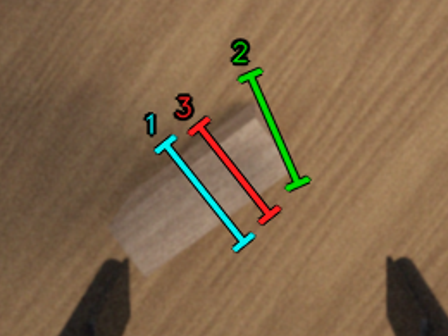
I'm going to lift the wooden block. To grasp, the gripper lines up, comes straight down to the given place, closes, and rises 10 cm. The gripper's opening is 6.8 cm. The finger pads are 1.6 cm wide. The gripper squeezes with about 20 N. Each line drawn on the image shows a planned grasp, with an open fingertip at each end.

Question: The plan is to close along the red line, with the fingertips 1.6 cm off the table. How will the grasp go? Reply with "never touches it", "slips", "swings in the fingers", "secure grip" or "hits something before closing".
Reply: secure grip
